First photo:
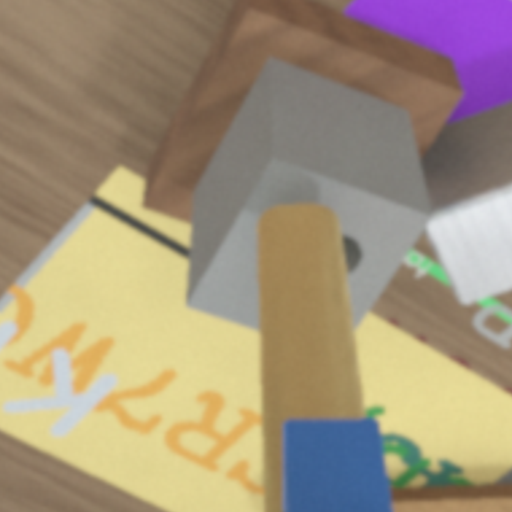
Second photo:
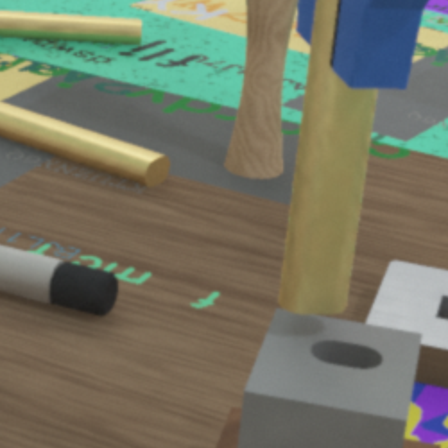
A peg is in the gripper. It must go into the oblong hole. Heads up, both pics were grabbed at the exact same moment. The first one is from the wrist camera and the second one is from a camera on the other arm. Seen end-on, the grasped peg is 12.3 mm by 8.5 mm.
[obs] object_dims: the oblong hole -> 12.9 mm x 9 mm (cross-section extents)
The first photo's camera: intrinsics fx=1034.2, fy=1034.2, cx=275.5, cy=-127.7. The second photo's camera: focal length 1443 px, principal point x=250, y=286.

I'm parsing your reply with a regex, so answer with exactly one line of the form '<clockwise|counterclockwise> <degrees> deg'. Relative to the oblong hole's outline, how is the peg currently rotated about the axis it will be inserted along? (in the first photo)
counterclockwise 25.4 deg
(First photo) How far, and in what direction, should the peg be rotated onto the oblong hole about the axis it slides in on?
25.4 degrees clockwise
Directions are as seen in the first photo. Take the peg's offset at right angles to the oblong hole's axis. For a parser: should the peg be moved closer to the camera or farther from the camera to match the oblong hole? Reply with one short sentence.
It should be moved farther from the camera.
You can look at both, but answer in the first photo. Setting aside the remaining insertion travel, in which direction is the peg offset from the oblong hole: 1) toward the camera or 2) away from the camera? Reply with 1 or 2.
1
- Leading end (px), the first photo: x=298, y=227
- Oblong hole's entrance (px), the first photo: x=322, y=251
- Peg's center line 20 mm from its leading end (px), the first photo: x=307, y=334
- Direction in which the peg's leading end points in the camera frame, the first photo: [-0.04, -0.38, 0.93]
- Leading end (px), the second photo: x=312, y=304
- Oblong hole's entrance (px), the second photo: x=346, y=354
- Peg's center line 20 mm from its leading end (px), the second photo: x=326, y=200
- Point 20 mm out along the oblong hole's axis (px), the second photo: x=362, y=250
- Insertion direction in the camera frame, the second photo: [-0.10, 0.90, 0.43]
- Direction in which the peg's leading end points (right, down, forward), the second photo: [-0.11, 0.91, 0.41]
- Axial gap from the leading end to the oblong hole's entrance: 5.1 mm
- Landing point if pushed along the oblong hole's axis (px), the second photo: x=308, y=329
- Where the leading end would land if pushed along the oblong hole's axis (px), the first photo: x=297, y=203
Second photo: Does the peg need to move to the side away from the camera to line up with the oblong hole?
No
